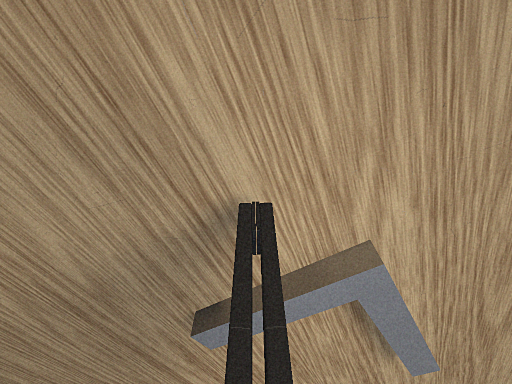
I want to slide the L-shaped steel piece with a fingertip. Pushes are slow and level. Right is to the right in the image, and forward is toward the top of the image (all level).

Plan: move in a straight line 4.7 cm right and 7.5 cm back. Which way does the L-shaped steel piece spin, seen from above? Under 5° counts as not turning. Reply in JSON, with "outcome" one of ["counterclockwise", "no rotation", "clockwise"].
{"outcome": "no rotation"}

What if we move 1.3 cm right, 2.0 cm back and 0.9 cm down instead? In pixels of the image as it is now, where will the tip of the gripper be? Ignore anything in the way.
(281, 232)
